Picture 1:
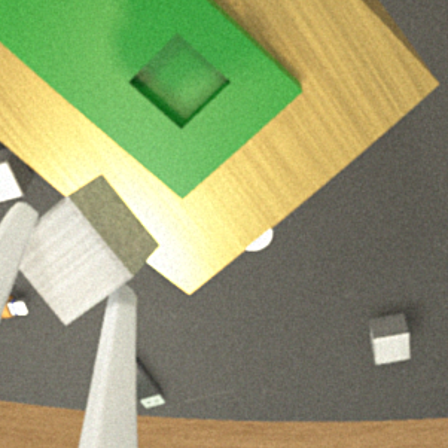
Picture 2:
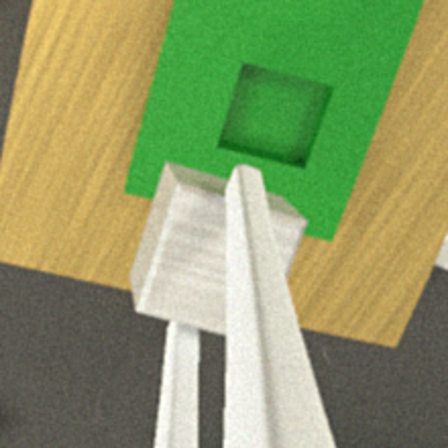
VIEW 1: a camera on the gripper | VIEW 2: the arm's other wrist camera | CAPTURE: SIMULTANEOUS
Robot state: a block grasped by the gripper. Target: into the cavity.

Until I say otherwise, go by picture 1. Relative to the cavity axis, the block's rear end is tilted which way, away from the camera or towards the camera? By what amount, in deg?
towards, 9.7 degrees

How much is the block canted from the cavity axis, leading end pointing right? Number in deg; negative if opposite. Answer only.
13.9

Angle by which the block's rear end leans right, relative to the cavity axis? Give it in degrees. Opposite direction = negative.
-13.9

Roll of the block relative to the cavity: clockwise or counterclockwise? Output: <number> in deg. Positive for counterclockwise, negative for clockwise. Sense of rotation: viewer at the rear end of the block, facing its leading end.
-4.0

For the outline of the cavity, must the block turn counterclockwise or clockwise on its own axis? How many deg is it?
counterclockwise, 4.0 degrees

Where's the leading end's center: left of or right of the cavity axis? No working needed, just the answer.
left

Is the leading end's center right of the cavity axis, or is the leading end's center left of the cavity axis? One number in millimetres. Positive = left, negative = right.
7.6

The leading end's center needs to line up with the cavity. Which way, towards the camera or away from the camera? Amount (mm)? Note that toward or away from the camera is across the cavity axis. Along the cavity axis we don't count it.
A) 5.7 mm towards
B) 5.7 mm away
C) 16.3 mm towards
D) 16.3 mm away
C

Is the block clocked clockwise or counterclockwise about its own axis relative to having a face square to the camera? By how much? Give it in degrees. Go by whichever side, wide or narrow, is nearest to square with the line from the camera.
clockwise, 2.0 degrees
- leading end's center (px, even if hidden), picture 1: (101, 232)
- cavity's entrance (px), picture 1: (179, 82)
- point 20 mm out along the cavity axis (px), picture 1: (172, 108)
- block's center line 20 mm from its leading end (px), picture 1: (64, 264)
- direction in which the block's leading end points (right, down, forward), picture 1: [0.23, -0.14, 0.96]
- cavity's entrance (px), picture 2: (275, 117)
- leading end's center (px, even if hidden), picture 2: (204, 235)
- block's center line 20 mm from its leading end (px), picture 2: (222, 267)
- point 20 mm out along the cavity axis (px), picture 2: (282, 153)
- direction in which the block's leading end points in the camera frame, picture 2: [-0.14, -0.28, 0.95]
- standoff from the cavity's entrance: 63.1 mm
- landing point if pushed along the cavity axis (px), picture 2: (200, 99)
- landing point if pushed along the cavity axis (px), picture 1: (140, 121)
